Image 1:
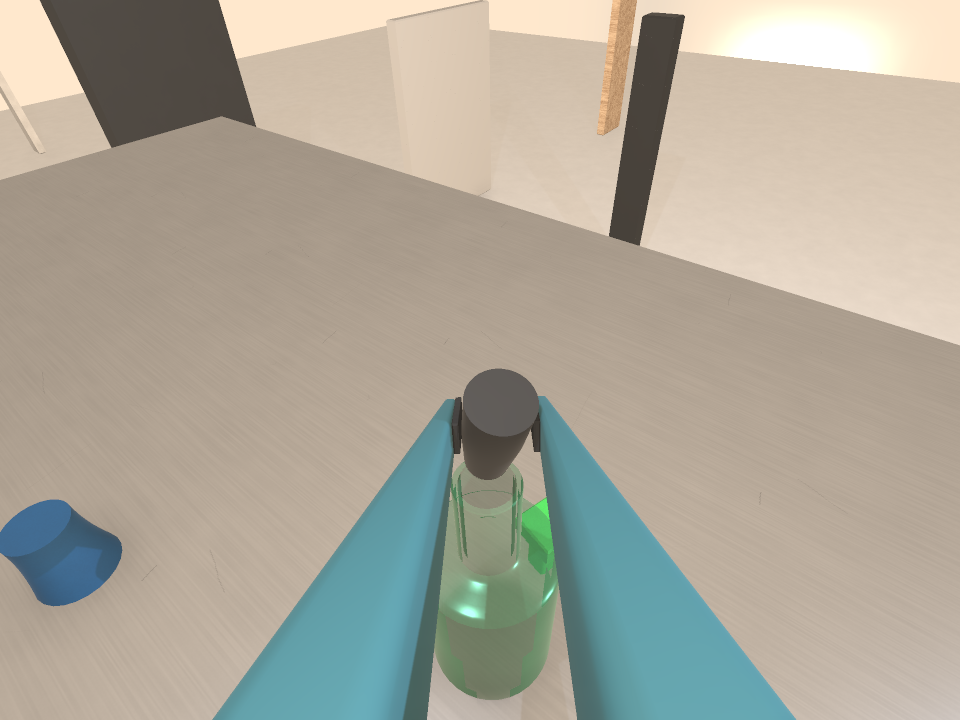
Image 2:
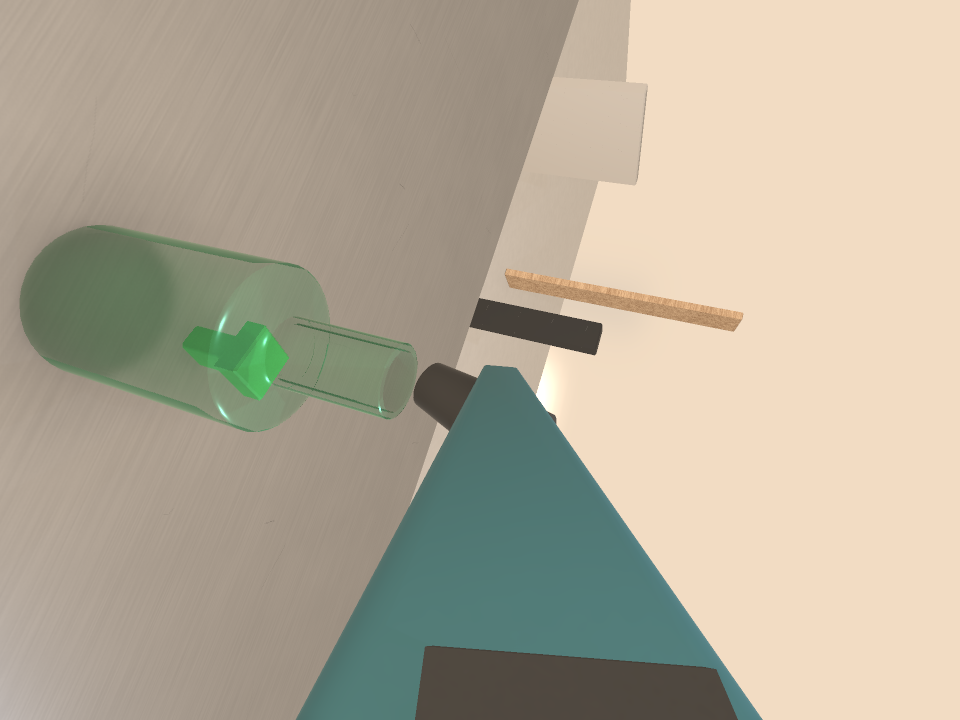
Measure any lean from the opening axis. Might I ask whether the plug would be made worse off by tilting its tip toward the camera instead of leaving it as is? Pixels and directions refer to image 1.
No
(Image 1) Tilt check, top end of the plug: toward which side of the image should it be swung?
Left
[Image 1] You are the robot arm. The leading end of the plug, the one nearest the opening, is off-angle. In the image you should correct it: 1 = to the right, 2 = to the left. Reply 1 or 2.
1
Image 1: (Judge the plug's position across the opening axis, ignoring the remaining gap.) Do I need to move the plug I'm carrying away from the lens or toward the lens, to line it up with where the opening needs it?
I need to move it toward the lens.
